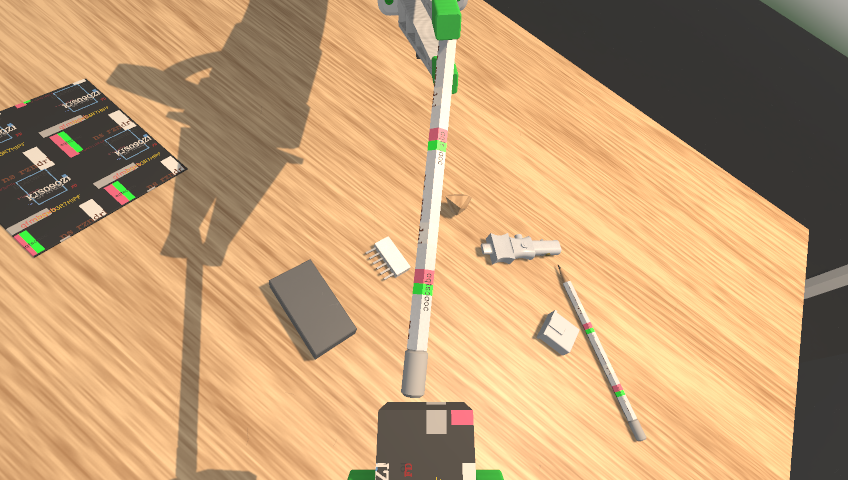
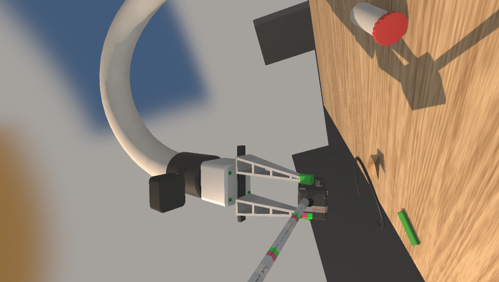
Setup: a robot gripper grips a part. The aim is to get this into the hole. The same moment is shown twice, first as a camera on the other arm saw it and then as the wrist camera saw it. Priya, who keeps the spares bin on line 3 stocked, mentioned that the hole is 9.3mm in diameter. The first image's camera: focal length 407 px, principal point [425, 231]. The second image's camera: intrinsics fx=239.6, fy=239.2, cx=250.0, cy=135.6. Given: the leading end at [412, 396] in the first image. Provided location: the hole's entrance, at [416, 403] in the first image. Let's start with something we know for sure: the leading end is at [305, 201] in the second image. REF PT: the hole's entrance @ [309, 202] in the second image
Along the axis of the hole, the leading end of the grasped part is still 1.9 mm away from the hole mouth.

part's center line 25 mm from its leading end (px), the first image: [420, 317]
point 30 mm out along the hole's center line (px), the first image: [417, 313]
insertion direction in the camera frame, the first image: [0.00, 0.90, -0.43]
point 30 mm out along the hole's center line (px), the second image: [309, 214]
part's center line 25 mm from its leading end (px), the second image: [298, 212]
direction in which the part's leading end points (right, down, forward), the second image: [0.45, -0.16, 0.88]
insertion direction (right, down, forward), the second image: [0.21, -0.07, 0.97]
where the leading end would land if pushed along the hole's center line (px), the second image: [305, 200]
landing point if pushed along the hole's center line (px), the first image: [412, 402]

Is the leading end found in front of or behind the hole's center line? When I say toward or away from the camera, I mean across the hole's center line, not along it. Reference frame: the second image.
in front

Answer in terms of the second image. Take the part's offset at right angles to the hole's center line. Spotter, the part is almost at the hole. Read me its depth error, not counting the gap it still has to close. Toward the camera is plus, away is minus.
+1.4 mm

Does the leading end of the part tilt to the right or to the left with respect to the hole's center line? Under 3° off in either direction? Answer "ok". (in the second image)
right

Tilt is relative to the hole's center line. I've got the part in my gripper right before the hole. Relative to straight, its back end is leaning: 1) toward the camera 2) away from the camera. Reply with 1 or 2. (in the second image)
2

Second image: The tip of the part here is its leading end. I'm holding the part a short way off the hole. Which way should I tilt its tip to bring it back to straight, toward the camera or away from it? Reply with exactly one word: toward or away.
away

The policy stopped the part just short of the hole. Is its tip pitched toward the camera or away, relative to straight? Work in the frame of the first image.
Its tip is pitched away from the camera.

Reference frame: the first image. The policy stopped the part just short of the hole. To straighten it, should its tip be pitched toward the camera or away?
Its tip should be pitched toward the camera.

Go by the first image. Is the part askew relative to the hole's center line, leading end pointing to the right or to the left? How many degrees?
5° left
